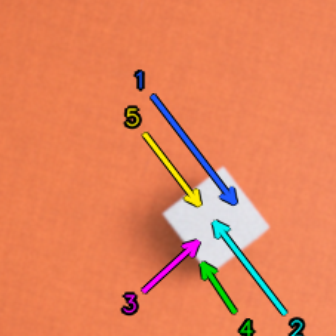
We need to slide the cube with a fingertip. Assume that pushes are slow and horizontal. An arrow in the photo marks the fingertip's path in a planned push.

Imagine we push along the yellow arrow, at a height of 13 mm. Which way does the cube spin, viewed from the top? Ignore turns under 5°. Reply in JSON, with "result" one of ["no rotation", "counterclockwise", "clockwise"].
{"result": "no rotation"}
